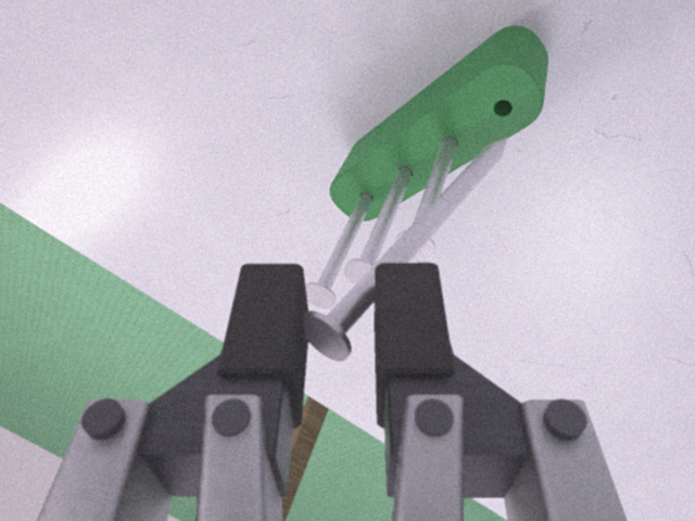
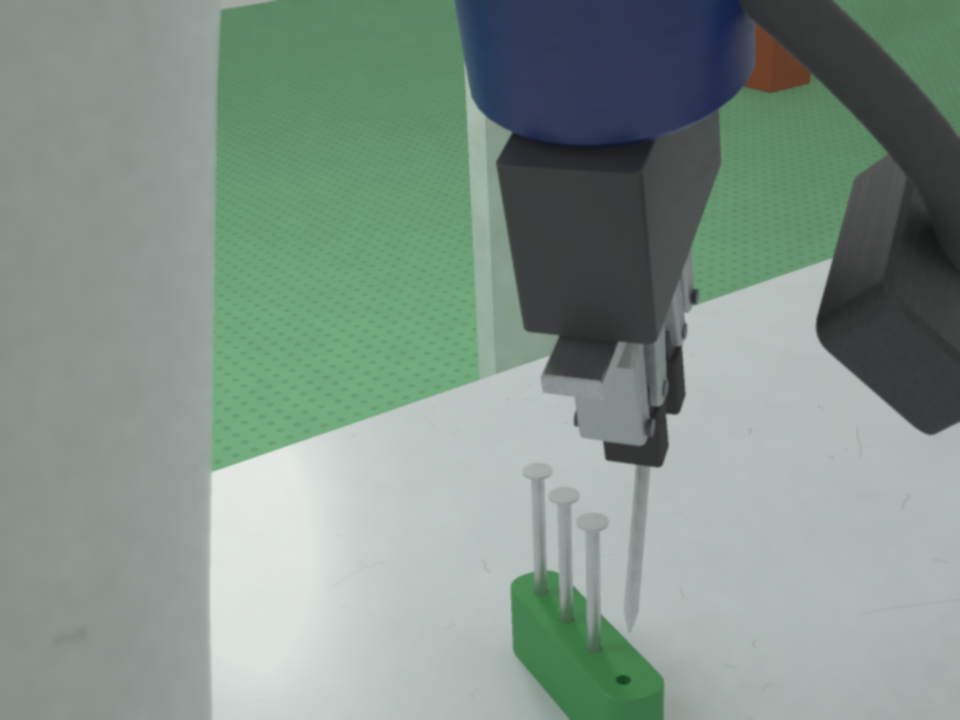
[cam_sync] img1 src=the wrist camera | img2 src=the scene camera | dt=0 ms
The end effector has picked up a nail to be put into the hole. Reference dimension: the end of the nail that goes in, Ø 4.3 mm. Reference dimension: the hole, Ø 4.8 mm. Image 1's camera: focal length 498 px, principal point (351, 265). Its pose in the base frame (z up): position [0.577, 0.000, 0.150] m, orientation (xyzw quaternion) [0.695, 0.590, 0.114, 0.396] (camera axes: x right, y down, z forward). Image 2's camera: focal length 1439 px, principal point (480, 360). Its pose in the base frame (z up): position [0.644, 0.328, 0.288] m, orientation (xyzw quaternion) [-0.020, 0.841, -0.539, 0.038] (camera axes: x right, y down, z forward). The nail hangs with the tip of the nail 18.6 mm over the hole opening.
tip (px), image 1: (506, 138)
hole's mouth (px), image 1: (502, 108)
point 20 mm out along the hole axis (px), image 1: (493, 149)
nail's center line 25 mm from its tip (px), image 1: (455, 193)
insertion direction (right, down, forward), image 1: [0.31, -0.68, 0.66]
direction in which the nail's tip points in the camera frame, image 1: [0.58, -0.59, 0.56]
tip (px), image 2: (629, 633)
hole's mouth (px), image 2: (623, 679)
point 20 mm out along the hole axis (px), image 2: (623, 623)
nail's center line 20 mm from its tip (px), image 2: (634, 565)
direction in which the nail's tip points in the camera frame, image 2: [-0.06, 0.99, 0.14]
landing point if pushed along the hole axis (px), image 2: (629, 686)
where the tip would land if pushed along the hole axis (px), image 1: (513, 100)
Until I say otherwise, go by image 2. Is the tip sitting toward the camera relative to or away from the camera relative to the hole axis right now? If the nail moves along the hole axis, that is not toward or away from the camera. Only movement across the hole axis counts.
toward
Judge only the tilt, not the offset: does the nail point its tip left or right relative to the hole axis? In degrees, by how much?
5° left
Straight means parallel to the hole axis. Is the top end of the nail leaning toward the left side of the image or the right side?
Right side
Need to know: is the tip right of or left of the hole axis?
right
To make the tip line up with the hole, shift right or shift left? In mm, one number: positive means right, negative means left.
-2
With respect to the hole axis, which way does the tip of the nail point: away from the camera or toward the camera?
toward
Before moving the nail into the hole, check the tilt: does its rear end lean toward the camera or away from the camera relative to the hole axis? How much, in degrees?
17° away
